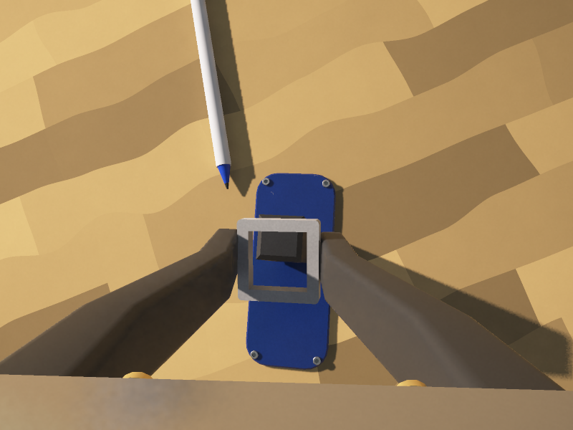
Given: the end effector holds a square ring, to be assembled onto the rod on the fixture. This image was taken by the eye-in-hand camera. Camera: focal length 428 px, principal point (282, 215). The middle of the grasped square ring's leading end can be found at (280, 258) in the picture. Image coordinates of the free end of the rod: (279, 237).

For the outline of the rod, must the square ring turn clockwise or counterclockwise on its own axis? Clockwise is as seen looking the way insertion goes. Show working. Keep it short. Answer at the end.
Across its leading end, its midline runs from (280, 218) to (280, 297)
Matched to the rod, that would run from (281, 218) to (279, 297)
So it's rolled about 2° counterclockwise
Answer: clockwise
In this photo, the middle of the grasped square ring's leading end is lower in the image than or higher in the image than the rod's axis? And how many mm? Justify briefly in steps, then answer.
Leading end at (280, 258), rod at (279, 237)
Gap along the axis ≈ 15.7 mm
Pushed straight on, it lands at (286, 259)
Its miss has a component of 21.7 px down in the image
Scale that way ≈ 2.46 px/mm
Offset = 21.7 / 2.46 = 8.8 mm
Answer: lower, 8.8 mm
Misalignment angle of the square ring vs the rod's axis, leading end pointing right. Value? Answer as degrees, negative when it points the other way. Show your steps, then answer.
Leading end at (280, 258)
10 mm back along its center line: (275, 263)
If it were straight, that would be at (276, 257)
The difference has a component of 1.4 px left
At about 2.85 px/mm, that's 1.4 / 2.85 = 0.5 mm
Its back end leans asin(0.5 / 10) = 3° that way, so its leading end points right
Answer: +3
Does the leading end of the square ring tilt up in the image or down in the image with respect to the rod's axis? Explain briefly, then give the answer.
Leading end at (280, 258)
10 mm back along its center line: (275, 263)
If it were straight, that would be at (276, 257)
The difference has a component of 5.9 px down in the image
At about 2.9 px/mm, that's 5.9 / 2.9 = 2.0 mm
Its back end leans asin(2.0 / 10) = 12° that way, so its leading end points up in the image
Answer: up
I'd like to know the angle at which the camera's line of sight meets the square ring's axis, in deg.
16°
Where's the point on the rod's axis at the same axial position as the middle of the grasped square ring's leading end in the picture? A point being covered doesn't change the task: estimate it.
(272, 234)
